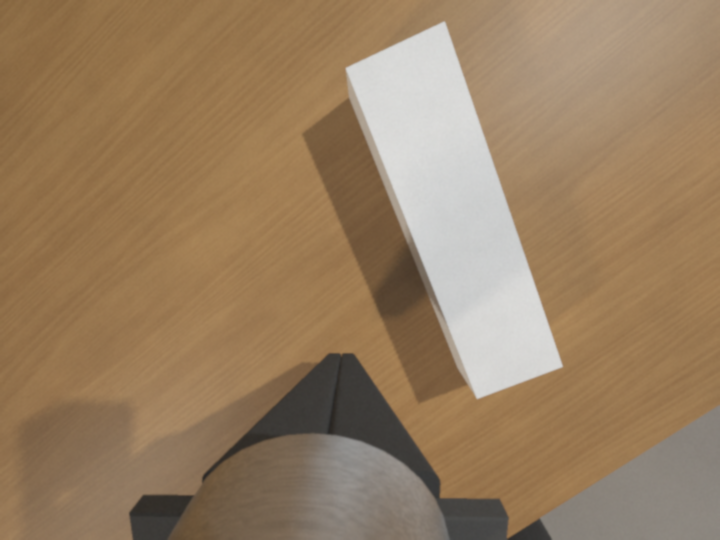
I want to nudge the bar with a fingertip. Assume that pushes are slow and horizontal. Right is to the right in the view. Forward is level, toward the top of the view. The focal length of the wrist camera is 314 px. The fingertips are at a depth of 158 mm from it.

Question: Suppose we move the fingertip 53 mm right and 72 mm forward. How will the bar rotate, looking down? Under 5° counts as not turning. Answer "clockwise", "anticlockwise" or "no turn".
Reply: no turn

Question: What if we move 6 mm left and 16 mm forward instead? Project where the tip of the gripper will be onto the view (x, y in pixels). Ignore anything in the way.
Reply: (328, 335)

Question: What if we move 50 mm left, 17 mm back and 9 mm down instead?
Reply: (251, 387)

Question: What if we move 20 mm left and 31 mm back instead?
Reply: (303, 421)
